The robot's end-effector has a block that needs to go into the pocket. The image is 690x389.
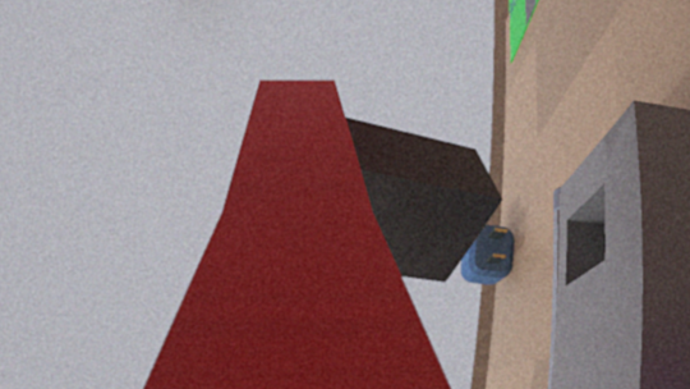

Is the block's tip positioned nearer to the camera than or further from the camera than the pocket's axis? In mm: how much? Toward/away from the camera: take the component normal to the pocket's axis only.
10.2 mm nearer
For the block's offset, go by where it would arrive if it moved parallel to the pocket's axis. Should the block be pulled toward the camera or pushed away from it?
pushed
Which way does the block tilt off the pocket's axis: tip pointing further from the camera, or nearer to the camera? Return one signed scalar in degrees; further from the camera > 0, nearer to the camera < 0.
24
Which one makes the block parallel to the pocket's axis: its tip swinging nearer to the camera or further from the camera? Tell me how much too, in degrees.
24 degrees nearer
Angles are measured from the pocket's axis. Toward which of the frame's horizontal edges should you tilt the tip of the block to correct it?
Toward the top edge
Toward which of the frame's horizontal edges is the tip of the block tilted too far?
Toward the bottom edge
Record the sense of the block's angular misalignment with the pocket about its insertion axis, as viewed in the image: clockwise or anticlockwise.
anticlockwise
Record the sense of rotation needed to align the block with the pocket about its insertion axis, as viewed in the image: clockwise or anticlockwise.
clockwise
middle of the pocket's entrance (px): (584, 238)
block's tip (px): (464, 216)
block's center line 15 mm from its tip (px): (403, 205)
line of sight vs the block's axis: 57 degrees
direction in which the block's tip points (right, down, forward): [0.94, 0.21, 0.29]
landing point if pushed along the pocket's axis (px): (600, 232)
